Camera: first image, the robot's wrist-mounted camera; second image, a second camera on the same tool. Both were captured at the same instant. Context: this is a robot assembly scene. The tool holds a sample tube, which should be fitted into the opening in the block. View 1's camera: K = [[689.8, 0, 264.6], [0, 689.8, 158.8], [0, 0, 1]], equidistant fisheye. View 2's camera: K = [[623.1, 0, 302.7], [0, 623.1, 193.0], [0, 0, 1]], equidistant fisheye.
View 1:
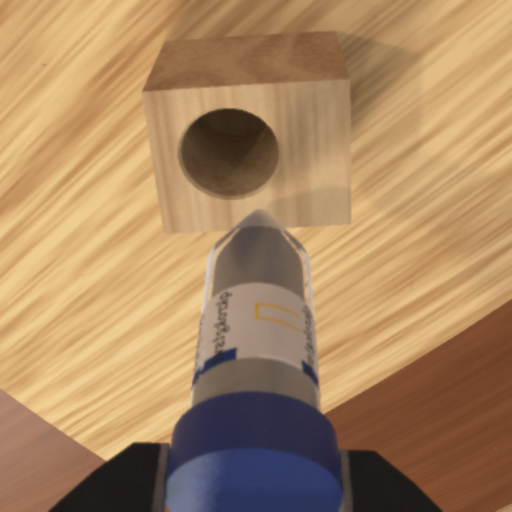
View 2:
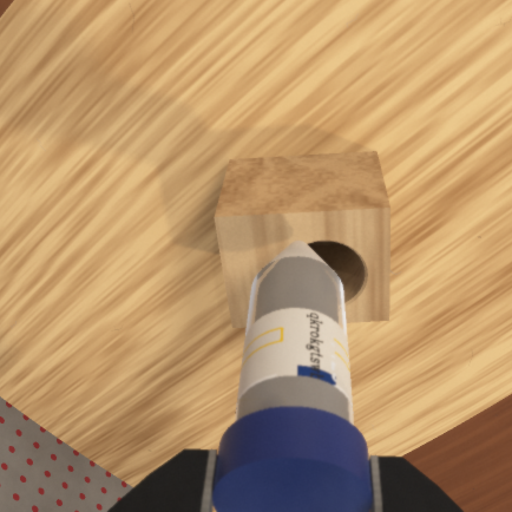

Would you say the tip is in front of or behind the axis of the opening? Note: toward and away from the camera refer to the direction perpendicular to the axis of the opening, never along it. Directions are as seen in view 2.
In front
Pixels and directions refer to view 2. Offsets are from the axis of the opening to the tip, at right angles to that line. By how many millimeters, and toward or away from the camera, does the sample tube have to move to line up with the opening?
15.8 mm away from the camera.
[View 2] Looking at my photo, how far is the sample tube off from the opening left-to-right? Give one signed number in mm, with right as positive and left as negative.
-8.1 mm
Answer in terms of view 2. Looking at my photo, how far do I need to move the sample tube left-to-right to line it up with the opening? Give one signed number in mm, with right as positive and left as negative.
+8.1 mm
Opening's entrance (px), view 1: [229, 154]
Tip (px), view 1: [260, 218]
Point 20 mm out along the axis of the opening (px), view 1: [225, 192]
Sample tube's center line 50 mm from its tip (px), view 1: [256, 343]
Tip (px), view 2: [298, 249]
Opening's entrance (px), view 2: [324, 277]
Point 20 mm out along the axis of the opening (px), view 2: [325, 315]
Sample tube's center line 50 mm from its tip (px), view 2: [295, 362]
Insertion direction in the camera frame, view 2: [0.01, -0.47, 0.89]
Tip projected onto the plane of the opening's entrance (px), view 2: [298, 236]
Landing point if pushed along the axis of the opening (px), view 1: [260, 204]
